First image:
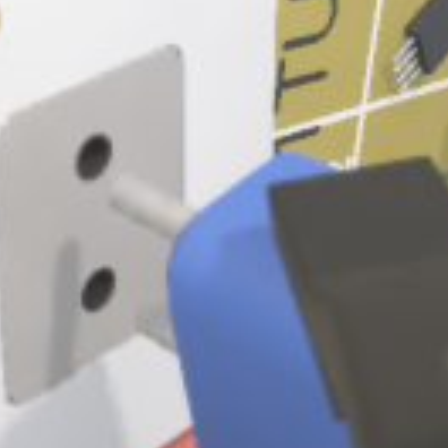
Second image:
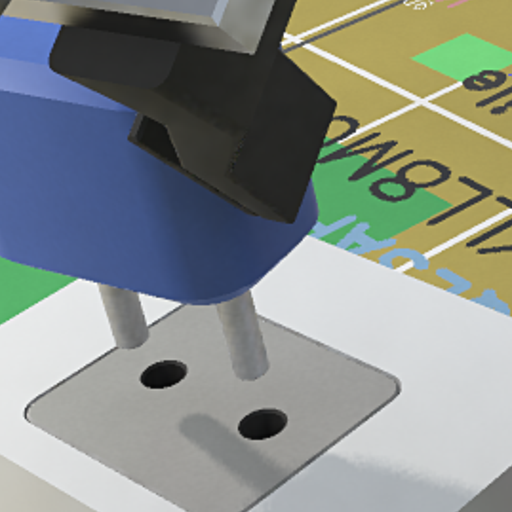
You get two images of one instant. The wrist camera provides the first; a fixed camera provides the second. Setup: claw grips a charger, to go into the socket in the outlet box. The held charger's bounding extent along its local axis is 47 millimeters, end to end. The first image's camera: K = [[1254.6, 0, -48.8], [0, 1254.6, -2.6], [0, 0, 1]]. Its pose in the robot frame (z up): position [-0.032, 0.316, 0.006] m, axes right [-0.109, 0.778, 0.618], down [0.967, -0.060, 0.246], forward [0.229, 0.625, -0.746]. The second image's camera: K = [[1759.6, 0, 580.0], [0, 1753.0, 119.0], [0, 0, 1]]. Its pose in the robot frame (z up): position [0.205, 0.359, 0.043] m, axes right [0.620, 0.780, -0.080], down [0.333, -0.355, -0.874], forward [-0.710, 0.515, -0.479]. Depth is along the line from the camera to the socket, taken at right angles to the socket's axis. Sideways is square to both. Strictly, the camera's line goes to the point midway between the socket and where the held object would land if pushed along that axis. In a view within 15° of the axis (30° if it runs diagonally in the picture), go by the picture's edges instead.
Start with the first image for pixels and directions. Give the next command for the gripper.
Swing the charger's rear end 2° further from the camera, pivoting on its leading end. Turn it 11° clockwise, as seen from its rear end. Move the charger 1 mm toward the top of the picture and 1 mm further from the camera. Then guide it straight in.
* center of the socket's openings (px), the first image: x=96, y=225
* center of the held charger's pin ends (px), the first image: x=132, y=255
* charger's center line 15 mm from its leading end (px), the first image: x=228, y=309
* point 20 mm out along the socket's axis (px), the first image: x=222, y=293
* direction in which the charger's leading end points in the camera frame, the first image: [-0.59, -0.24, 0.77]
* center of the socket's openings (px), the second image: x=212, y=398
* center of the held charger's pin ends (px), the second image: x=191, y=356
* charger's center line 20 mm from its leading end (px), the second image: x=154, y=223
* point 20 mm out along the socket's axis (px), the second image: x=182, y=268
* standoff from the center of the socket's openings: 8 mm
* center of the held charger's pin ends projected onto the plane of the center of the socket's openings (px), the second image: x=203, y=405
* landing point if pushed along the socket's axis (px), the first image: x=87, y=230
